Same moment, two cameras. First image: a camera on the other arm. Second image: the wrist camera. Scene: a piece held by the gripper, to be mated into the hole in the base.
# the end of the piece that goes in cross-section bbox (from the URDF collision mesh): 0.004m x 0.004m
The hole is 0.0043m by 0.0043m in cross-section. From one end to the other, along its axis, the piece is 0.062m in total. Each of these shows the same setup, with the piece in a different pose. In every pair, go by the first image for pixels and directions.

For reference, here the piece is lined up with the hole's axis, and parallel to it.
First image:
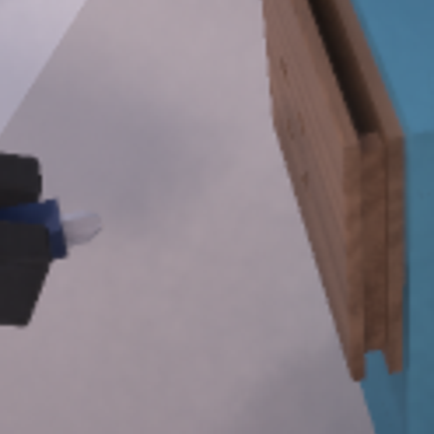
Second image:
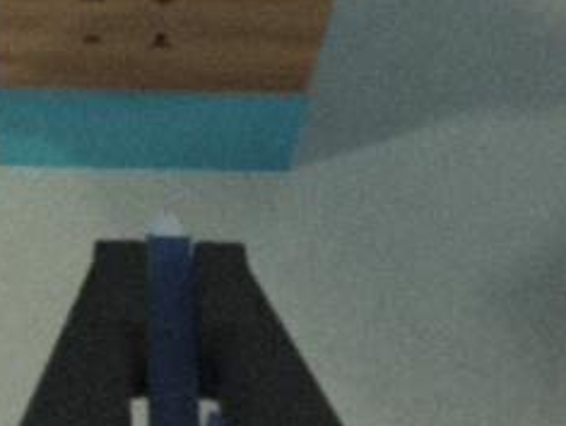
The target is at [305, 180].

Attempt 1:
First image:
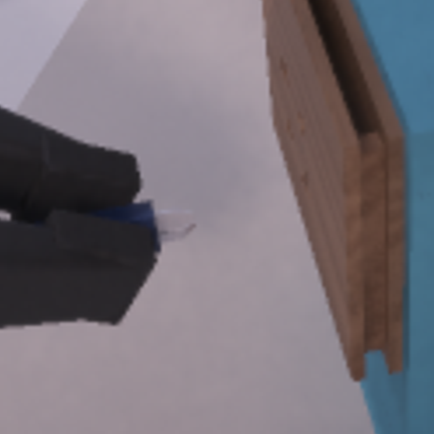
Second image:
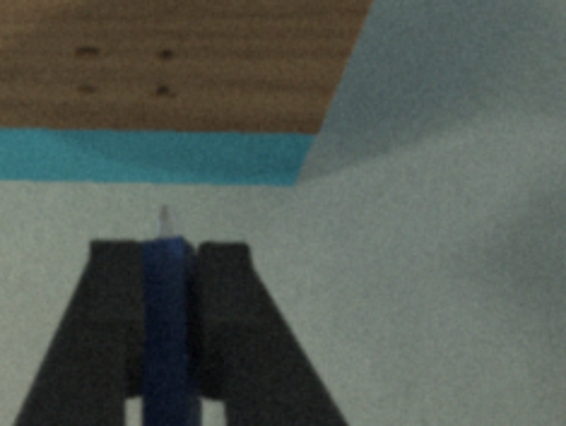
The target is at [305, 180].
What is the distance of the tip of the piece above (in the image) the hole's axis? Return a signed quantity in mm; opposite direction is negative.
-2.3
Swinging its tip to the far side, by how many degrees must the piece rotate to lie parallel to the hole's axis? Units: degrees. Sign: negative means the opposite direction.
0.3
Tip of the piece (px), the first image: [193, 218]

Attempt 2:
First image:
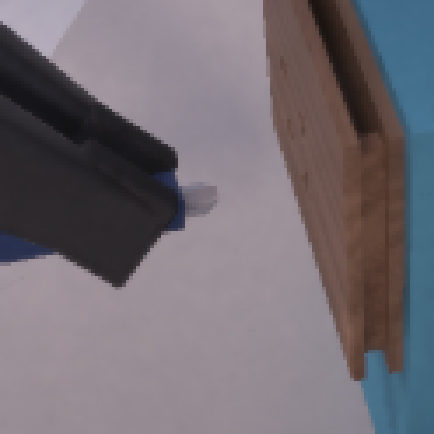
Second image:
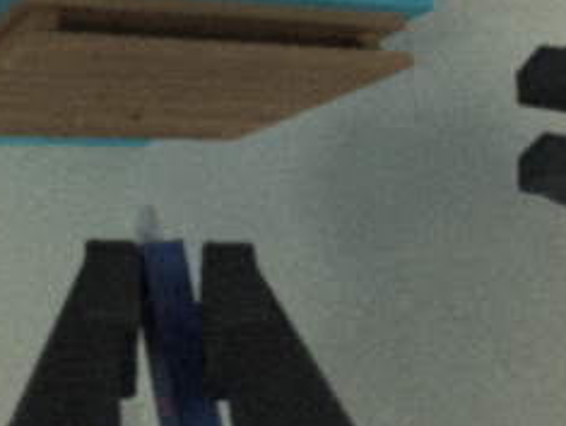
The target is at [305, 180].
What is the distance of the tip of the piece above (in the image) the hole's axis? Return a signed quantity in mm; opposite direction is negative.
0.8
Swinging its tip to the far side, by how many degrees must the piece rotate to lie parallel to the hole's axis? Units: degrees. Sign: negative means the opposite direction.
-6.7
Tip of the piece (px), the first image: [217, 192]

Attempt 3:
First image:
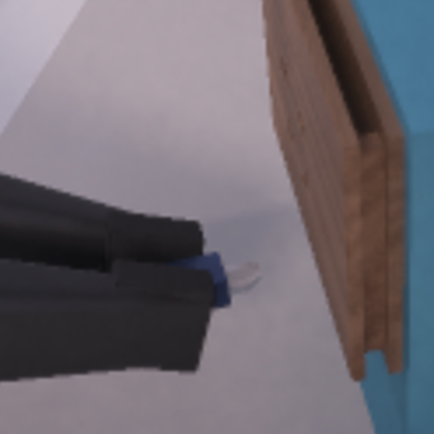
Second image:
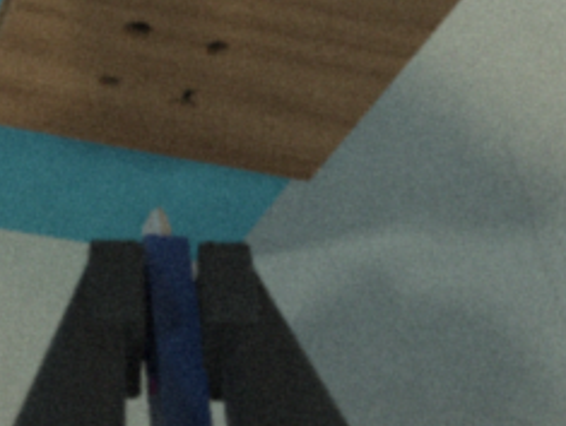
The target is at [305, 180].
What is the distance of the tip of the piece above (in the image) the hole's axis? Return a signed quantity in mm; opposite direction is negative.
-11.8
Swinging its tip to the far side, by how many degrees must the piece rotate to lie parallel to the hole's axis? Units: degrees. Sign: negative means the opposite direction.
-2.0
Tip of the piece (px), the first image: [259, 269]

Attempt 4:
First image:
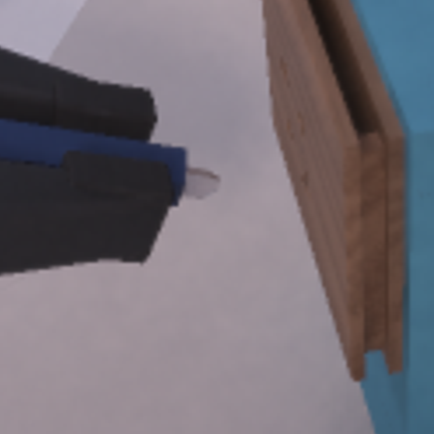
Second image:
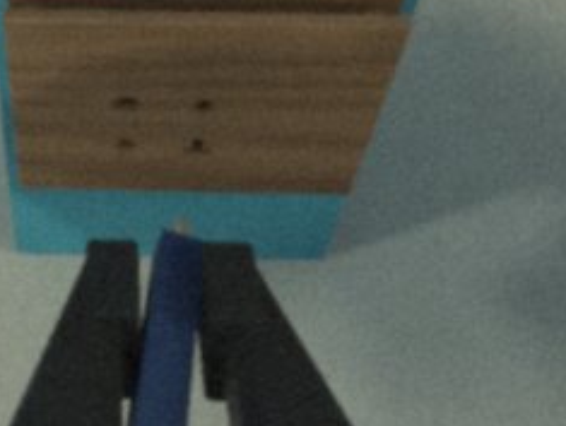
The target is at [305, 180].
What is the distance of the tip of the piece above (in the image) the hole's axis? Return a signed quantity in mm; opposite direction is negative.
2.1
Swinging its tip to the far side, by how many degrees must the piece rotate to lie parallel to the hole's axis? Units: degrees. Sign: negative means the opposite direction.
-7.4
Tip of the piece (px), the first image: [219, 183]

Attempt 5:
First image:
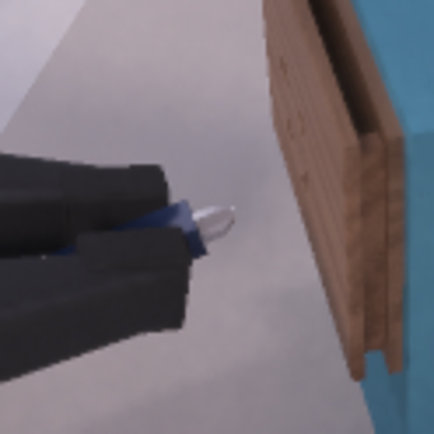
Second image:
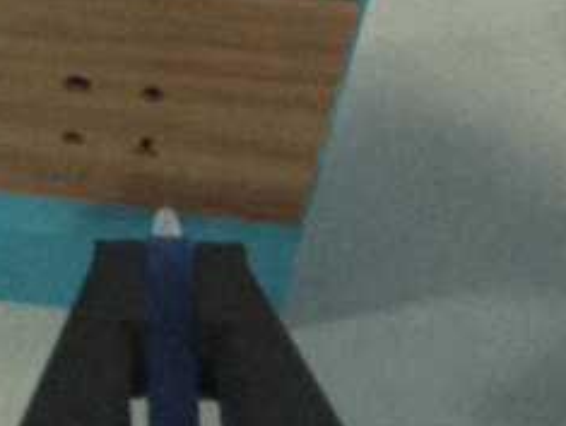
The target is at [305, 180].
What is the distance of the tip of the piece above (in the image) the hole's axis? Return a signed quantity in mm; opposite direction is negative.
-2.4
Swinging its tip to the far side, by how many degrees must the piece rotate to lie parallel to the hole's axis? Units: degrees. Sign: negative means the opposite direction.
5.2
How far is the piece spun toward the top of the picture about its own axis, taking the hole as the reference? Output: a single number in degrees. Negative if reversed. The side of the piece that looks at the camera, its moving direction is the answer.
3.0
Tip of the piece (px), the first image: [232, 211]
